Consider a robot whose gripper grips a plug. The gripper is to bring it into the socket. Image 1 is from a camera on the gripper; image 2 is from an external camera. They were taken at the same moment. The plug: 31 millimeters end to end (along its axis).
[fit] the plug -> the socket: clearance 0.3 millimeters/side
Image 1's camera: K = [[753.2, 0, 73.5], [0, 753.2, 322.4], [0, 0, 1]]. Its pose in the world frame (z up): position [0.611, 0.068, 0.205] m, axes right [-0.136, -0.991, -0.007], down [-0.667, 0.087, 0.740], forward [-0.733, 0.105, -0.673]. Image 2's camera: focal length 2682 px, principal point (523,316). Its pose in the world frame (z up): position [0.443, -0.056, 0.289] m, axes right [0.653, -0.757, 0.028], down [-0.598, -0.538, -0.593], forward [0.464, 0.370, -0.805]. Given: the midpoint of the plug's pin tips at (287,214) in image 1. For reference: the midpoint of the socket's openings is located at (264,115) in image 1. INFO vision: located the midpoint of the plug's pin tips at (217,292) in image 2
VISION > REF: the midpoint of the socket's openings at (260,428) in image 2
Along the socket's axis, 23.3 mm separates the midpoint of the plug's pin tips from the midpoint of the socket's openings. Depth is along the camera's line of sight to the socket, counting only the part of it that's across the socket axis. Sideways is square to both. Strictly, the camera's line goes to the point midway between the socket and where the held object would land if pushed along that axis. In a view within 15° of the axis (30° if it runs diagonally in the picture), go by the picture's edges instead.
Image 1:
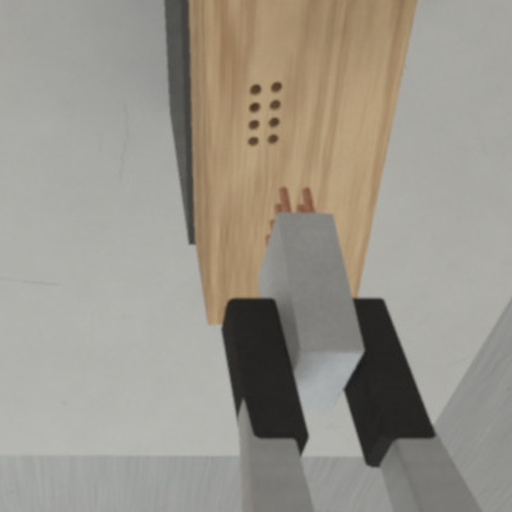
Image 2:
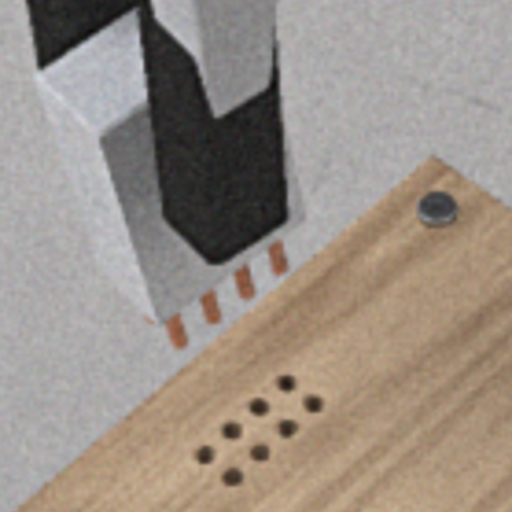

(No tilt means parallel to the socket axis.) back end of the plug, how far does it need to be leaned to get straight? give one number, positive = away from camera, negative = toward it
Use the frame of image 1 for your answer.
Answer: -4°
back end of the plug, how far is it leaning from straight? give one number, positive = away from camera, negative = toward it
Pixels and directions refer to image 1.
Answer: +4°
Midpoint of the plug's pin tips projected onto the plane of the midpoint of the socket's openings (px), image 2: (234,449)
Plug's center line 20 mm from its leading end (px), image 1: (305,315)
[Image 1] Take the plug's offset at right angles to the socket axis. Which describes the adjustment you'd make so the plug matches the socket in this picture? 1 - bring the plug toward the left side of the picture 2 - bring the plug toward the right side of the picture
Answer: 2
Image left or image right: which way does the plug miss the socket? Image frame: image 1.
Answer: Image left
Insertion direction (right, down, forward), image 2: [-0.03, 0.59, 0.80]
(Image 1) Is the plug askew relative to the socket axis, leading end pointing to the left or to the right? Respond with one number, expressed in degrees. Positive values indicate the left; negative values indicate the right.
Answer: -4
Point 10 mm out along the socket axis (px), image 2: (254,363)
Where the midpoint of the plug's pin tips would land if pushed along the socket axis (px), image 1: (263,131)
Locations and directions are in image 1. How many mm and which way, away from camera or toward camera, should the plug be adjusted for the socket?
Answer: 3.1 mm toward the camera.
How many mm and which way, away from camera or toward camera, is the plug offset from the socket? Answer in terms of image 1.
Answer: 3.1 mm away from the camera.
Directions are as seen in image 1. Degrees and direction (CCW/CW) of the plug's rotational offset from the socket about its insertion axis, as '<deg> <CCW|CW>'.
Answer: 8 CW
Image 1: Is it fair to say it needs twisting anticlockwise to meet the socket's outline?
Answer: Yes
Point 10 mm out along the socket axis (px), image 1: (274,148)
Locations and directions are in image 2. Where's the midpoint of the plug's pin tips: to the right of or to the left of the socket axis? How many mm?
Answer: Left, 2.5 mm
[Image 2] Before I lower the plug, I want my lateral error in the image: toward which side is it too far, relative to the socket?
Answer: The left.
